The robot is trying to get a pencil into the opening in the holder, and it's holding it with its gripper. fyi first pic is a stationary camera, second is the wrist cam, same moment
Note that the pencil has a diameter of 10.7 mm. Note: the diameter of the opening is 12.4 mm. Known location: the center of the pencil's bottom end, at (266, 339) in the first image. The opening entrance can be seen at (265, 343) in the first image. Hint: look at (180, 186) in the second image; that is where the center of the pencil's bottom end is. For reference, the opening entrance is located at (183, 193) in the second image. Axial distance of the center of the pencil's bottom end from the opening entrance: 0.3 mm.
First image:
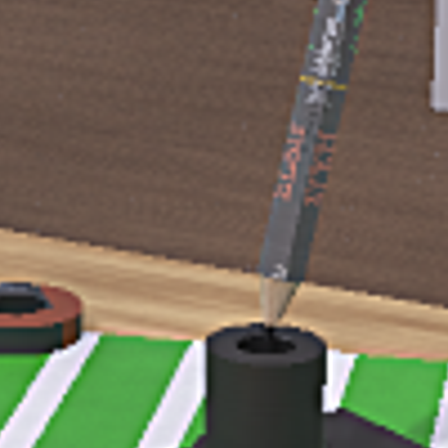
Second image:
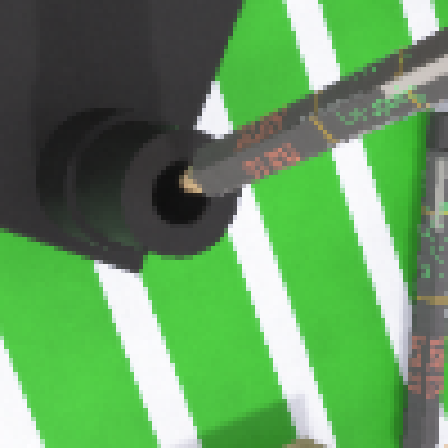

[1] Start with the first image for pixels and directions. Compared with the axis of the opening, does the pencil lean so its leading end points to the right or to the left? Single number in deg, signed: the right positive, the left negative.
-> -11.1
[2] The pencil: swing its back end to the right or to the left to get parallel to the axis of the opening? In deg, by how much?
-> 11.1° left
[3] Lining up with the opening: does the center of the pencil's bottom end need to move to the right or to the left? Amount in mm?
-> 0.1 mm left
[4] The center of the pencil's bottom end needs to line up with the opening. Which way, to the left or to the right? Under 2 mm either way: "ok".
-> ok
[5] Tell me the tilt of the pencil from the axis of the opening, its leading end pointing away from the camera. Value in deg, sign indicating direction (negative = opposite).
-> -14.5
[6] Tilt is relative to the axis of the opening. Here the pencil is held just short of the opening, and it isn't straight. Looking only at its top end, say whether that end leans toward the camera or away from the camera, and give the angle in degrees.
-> Away from the camera, 14.5°
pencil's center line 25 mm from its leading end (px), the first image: (291, 225)
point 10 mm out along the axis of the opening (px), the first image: (266, 299)
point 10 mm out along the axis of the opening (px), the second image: (206, 198)
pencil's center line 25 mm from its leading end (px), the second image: (244, 156)
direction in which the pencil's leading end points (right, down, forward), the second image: [-0.62, 0.30, 0.73]
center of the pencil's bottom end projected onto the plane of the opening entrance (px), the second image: (179, 186)
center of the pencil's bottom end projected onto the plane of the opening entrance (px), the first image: (266, 341)
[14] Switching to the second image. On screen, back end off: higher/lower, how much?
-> Higher, 18.1°
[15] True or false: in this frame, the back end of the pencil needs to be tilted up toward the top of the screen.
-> False
